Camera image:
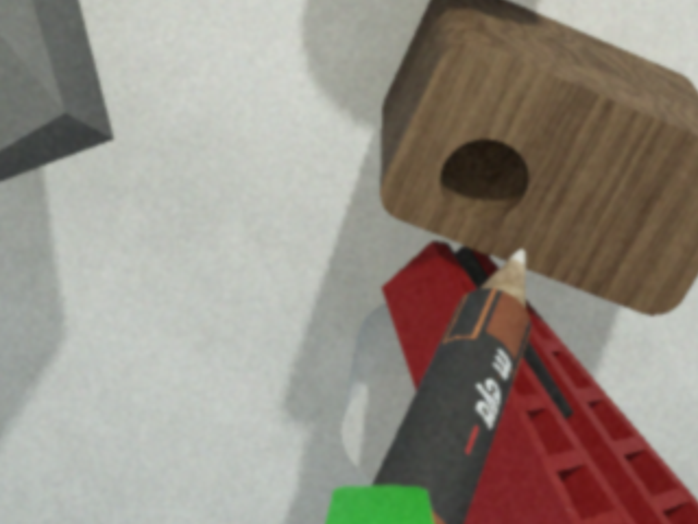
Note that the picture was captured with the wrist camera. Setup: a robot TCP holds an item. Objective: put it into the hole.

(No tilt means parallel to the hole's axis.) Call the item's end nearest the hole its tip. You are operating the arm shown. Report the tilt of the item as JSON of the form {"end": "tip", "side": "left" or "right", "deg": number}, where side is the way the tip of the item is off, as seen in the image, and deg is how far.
{"end": "tip", "side": "right", "deg": 17}
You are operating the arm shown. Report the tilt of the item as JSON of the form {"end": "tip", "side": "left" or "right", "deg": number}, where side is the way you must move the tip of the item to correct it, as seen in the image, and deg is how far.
{"end": "tip", "side": "left", "deg": 17}
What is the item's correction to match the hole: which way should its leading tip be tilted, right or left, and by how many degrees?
Left, 17 degrees
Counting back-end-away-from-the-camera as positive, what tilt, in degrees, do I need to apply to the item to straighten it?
4 degrees
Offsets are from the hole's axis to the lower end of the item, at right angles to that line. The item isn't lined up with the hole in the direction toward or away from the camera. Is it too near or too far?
Too far
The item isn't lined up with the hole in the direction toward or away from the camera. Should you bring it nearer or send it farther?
Nearer
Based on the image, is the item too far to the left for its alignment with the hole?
No
